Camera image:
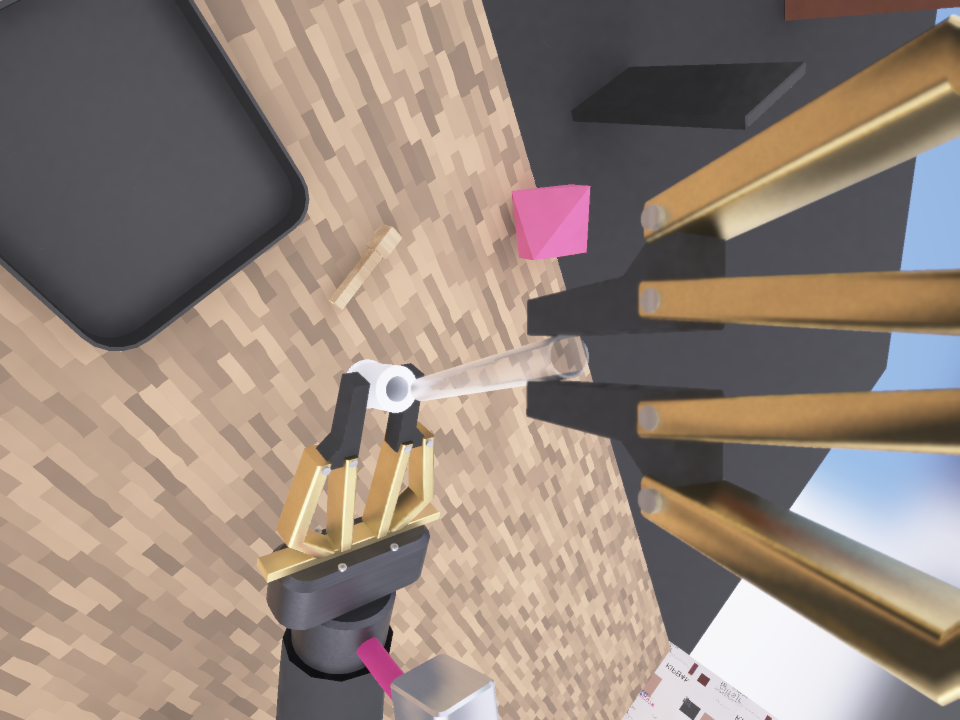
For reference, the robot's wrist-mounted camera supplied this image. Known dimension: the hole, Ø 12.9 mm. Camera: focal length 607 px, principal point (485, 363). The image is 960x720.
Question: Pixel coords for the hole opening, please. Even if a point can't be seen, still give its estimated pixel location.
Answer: (397, 389)
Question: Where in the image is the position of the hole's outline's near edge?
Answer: (386, 387)
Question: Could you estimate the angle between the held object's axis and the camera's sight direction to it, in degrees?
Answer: 14
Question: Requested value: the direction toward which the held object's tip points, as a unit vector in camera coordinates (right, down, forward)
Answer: [-0.33, 0.09, 0.94]
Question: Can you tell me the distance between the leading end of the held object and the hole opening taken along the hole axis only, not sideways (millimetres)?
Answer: 21.6
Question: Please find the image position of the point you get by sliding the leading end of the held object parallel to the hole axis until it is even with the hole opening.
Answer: (398, 385)
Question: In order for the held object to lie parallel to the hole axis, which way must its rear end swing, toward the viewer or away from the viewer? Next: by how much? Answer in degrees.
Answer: 20 deg away
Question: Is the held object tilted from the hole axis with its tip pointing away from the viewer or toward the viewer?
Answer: away
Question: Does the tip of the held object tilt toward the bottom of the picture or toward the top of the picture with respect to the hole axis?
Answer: down
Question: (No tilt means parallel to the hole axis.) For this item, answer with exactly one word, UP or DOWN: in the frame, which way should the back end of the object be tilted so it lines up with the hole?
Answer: DOWN
